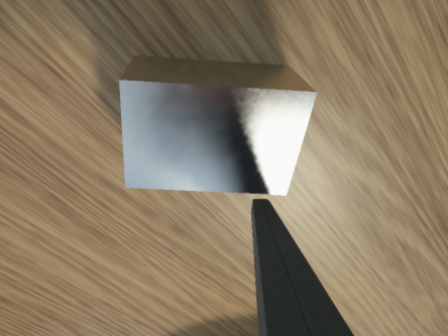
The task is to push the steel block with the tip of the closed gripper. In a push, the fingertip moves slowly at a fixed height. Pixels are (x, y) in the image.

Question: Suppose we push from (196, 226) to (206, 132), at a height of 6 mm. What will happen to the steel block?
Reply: It slides along with almost no turn.
